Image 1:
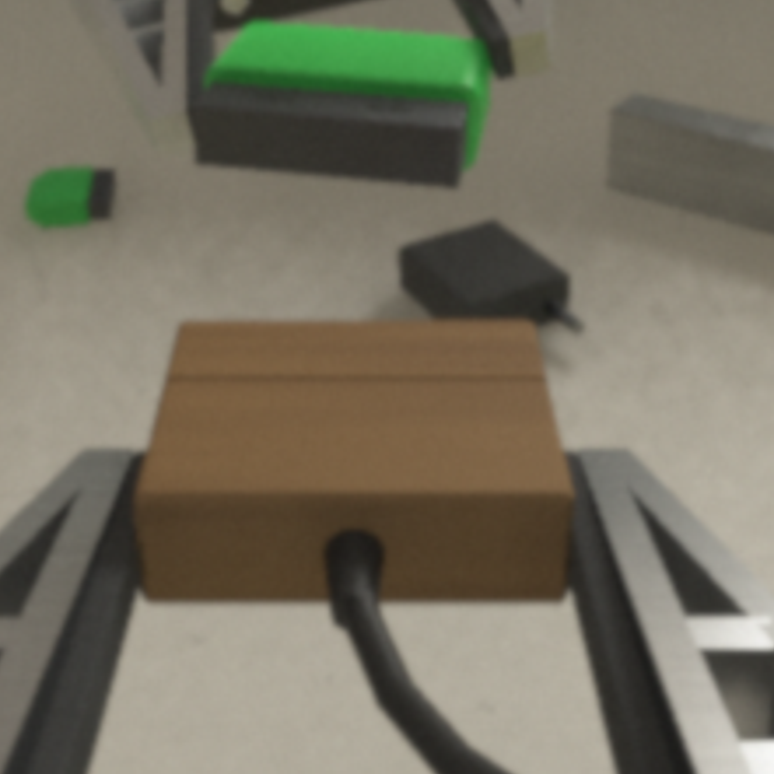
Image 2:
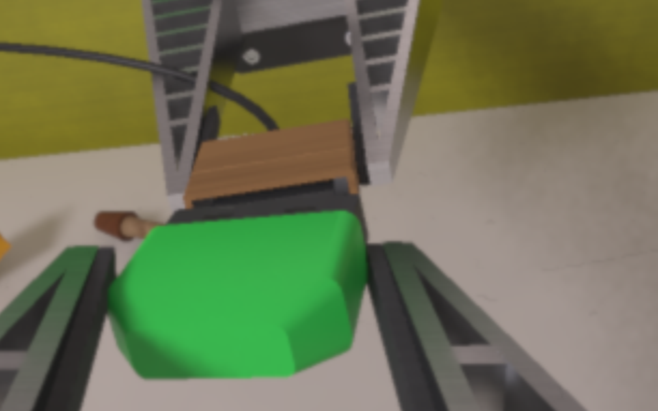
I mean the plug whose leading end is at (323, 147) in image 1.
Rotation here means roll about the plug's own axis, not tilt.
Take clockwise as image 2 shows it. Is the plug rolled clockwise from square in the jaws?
No
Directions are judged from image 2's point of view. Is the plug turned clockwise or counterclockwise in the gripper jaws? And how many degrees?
Counterclockwise, 13°
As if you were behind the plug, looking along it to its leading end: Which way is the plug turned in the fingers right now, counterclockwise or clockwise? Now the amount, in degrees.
Counterclockwise, 13°
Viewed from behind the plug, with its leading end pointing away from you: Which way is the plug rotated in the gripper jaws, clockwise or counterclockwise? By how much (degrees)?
Counterclockwise, 13°
